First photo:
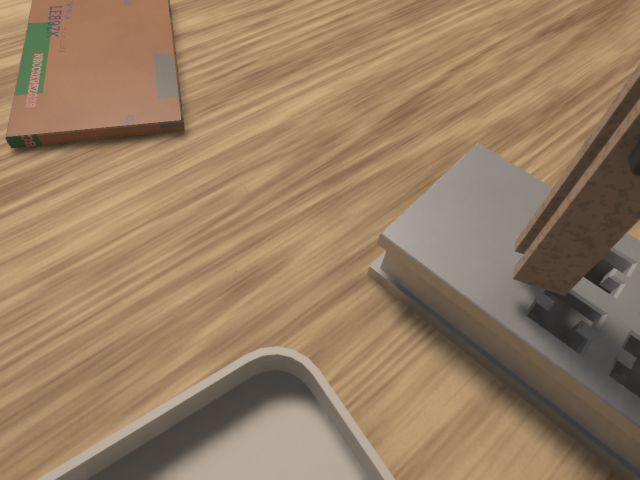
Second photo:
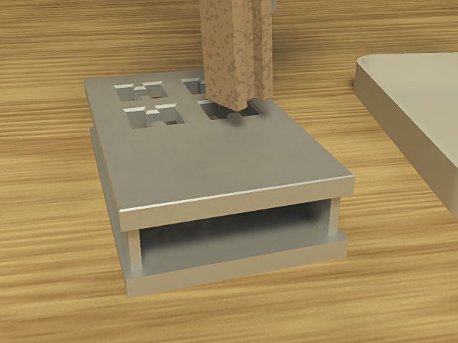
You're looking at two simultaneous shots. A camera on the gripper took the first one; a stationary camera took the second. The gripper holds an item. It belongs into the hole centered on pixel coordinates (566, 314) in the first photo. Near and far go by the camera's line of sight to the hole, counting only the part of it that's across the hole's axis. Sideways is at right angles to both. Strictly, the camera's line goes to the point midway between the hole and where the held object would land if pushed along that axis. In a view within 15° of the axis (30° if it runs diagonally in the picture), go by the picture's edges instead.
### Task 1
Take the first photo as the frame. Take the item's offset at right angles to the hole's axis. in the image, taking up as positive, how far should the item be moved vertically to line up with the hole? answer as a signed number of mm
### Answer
-15.3 mm

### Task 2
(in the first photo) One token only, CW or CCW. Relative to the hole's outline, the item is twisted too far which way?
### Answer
CCW

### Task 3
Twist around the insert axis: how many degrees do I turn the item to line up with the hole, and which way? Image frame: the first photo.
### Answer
23°, clockwise

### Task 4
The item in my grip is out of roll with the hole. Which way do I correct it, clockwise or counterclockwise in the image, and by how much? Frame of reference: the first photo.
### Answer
Clockwise, by 23°.

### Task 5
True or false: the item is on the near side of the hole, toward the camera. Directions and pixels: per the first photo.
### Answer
True

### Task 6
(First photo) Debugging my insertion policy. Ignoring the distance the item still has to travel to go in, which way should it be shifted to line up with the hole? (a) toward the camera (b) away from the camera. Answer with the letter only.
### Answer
b

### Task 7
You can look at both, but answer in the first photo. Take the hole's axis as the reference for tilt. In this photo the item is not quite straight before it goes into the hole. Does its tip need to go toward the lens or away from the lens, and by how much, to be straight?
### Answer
Away from the lens, 3°

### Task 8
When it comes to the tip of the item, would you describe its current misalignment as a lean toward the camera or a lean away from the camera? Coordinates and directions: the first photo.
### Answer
Toward

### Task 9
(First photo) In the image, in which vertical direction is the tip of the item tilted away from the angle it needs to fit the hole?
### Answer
Down

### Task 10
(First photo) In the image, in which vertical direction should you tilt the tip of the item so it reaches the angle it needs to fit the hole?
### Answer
Up
